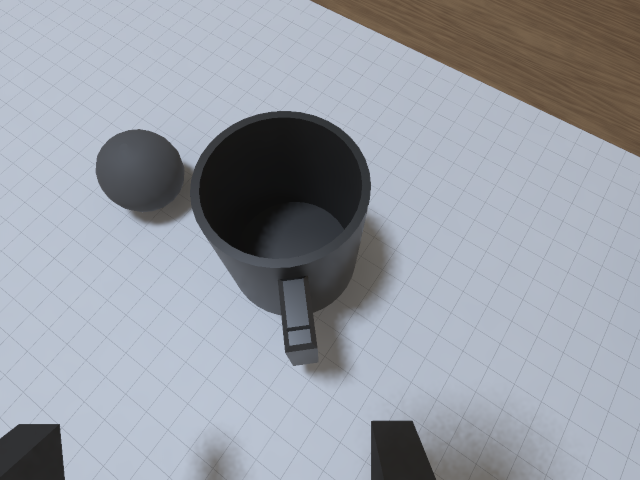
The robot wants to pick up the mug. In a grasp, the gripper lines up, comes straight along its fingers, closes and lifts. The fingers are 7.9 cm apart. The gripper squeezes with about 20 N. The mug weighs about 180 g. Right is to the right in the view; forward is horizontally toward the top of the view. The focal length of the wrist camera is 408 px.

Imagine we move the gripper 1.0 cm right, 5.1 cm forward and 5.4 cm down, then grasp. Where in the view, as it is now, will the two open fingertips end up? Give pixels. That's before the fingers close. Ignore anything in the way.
(190, 309) and (374, 307)

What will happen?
It's held firmly, and lifts cleanly.

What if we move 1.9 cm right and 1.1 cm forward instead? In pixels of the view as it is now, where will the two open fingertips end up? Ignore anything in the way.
(144, 405) and (438, 402)
